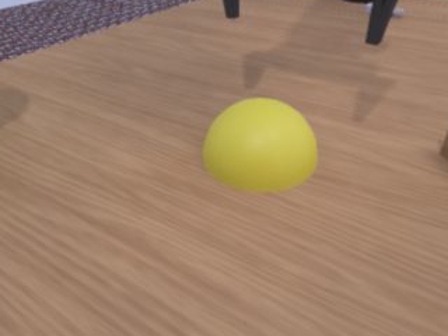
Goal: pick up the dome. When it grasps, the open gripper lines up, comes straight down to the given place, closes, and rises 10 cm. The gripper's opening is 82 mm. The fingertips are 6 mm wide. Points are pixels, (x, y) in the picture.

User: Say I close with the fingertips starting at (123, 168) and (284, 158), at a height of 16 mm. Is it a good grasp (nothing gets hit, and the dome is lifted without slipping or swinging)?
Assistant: No.
